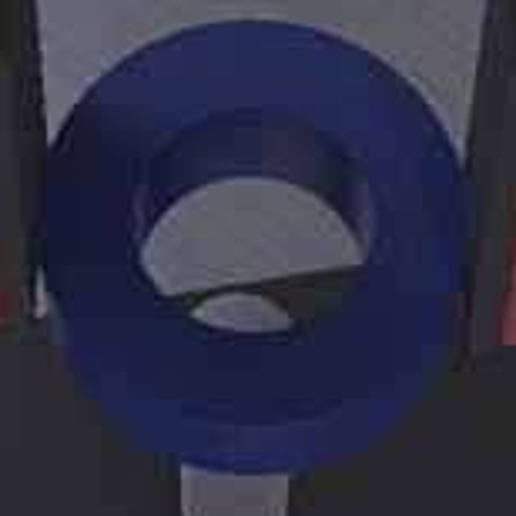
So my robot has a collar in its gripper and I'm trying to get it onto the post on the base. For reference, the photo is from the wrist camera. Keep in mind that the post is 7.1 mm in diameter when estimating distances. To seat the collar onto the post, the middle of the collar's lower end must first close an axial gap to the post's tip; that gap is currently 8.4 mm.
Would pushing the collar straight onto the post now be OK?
Yes. It's lined up and straight, so guide it straight on.
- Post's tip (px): [238, 351]
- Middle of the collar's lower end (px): [251, 282]
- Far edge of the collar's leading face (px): [256, 94]
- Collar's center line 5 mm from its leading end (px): [252, 245]
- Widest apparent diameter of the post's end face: 124 px
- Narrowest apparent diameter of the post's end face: 116 px
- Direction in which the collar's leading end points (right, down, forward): [-0.04, 0.23, 0.97]
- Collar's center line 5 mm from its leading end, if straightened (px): [253, 245]
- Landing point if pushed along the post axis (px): [250, 338]
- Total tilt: 0°
